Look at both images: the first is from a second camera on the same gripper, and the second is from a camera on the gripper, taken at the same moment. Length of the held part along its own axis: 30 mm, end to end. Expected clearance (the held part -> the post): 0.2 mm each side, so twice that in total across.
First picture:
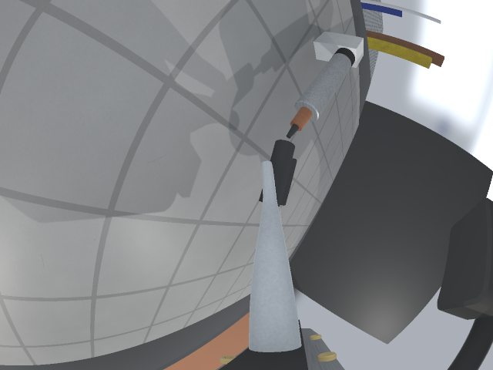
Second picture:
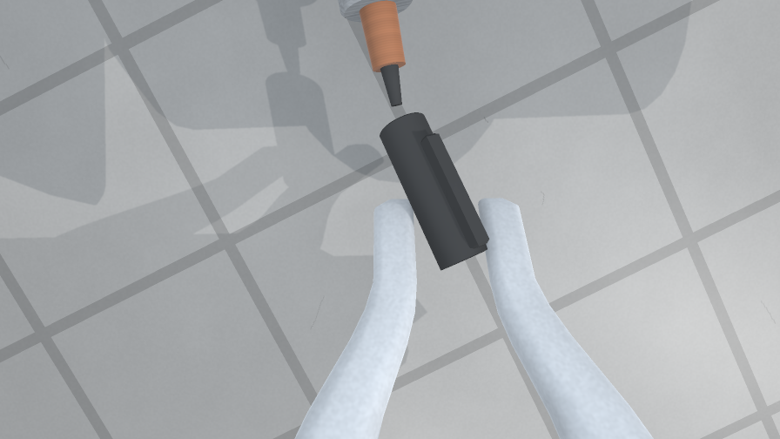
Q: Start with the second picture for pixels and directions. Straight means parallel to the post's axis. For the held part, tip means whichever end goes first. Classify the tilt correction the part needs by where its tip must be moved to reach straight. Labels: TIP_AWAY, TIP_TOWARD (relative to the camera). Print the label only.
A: TIP_TOWARD
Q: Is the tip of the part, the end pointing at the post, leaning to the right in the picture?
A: No
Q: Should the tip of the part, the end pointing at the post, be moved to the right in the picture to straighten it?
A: Yes
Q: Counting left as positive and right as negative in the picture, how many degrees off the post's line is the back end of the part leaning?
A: -13°
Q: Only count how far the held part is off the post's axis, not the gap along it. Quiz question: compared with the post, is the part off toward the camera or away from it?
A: Toward it
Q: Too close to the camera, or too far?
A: Too close.
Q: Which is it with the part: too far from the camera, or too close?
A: Too close to the camera, 0.9 mm.
